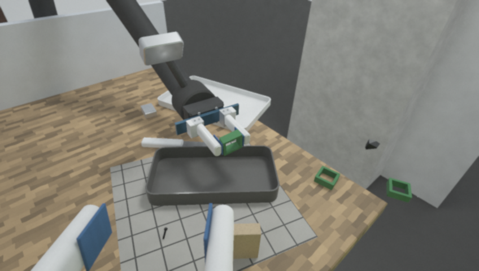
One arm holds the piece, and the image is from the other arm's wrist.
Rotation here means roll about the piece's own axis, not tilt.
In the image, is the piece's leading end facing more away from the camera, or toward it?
toward
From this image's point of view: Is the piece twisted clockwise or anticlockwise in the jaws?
anticlockwise
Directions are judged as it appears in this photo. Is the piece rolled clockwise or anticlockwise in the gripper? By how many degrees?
anticlockwise, 9 deg
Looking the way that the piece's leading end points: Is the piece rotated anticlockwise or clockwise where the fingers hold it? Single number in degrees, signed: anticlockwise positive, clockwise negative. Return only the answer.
-9
